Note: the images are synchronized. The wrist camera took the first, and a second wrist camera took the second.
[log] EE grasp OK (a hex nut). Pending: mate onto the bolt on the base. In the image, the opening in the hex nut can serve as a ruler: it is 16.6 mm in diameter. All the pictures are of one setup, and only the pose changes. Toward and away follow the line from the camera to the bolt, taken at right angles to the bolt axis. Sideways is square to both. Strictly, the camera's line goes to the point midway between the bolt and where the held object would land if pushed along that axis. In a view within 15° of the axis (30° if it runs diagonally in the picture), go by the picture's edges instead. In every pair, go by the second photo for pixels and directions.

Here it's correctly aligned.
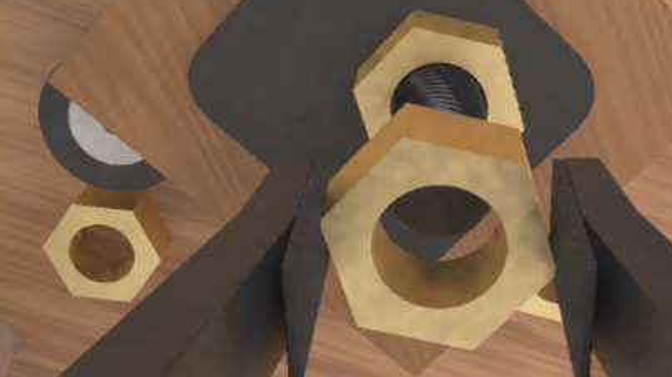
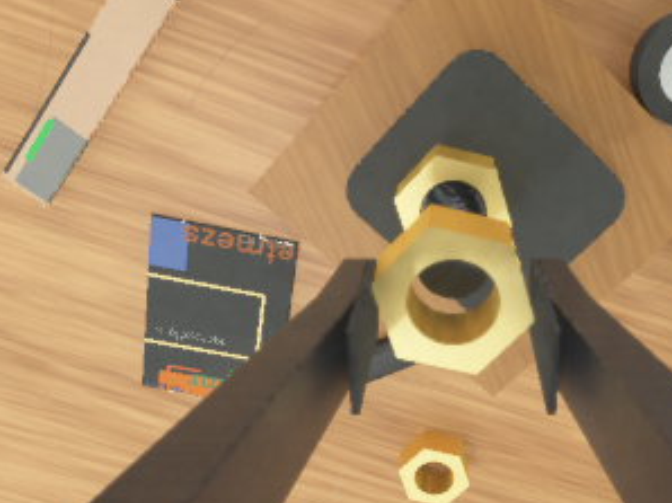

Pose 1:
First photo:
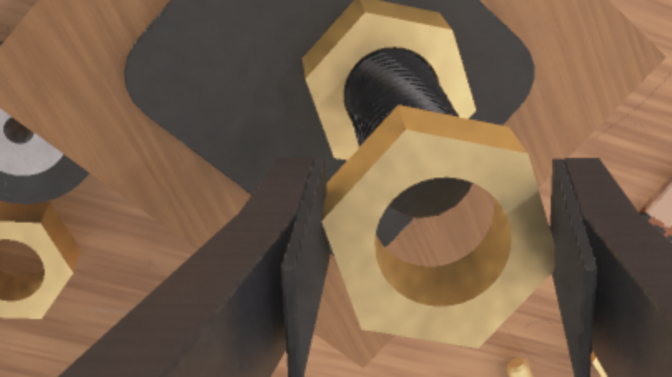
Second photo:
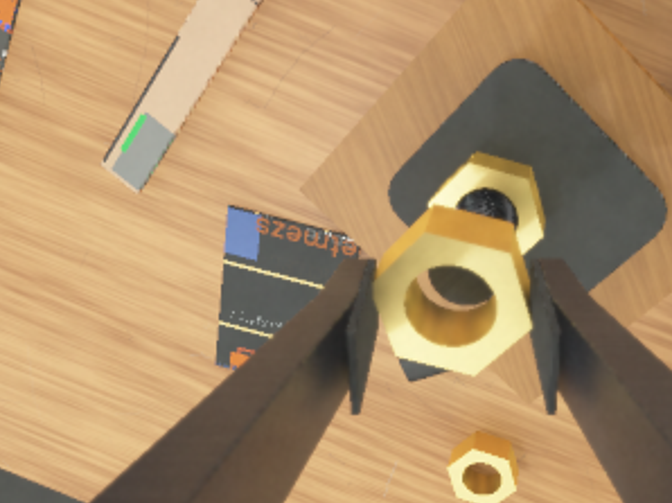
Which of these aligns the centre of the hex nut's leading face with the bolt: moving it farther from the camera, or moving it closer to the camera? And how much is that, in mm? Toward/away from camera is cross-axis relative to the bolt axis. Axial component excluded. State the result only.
3 mm farther
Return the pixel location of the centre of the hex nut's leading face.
(458, 272)
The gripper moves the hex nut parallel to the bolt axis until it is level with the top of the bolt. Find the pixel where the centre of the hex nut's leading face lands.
(464, 259)

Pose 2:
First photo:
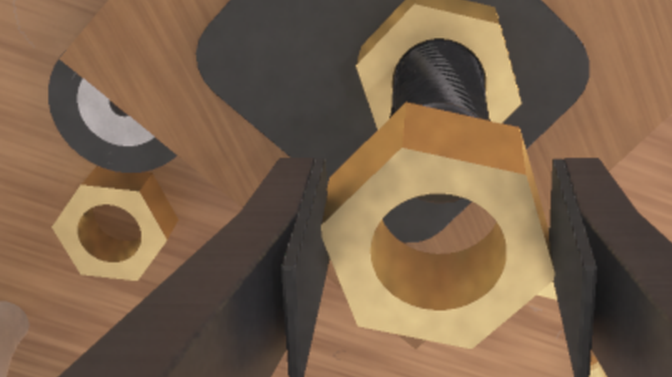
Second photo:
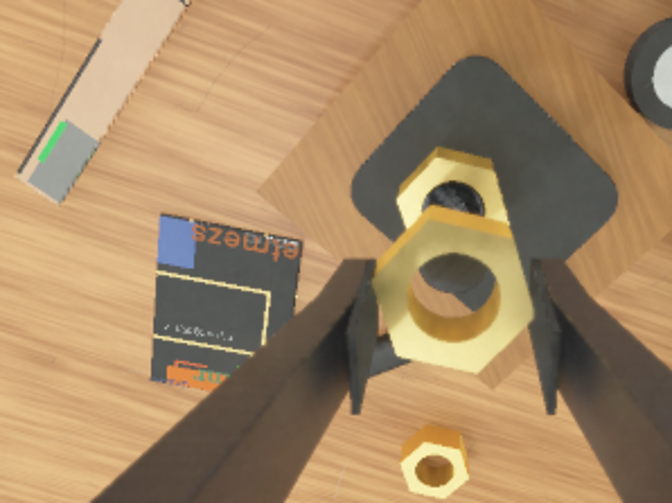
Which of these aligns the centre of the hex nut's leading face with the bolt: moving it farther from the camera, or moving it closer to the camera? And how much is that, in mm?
2 mm farther
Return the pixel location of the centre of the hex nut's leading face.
(453, 277)
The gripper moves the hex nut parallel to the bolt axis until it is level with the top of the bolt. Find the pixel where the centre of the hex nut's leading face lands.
(453, 253)
